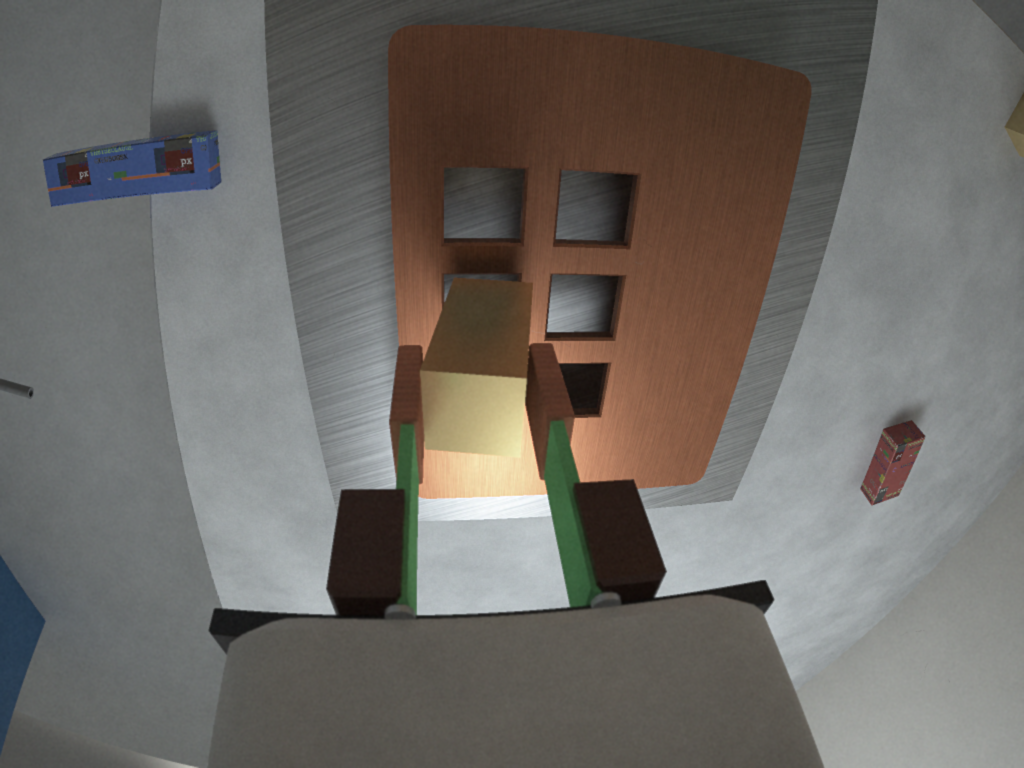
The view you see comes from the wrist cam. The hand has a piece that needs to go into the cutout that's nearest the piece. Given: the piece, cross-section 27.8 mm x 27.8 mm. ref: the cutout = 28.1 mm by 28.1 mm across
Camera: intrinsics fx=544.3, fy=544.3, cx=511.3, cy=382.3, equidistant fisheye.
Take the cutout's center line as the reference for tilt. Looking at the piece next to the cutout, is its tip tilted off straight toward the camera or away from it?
Its tip is tilted off away from the camera.
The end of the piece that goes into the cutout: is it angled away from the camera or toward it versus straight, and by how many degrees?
Away from the camera, 2°
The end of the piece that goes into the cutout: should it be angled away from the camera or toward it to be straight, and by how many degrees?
Toward the camera, 2°
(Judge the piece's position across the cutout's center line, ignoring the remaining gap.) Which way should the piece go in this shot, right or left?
It should go left.
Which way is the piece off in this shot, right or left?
It's off to the right.
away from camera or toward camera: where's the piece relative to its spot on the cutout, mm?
toward camera, 3.4 mm
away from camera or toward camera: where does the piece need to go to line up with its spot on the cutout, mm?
away from camera, 3.4 mm
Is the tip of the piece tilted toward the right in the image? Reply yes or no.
yes
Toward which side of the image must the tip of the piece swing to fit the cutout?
Left
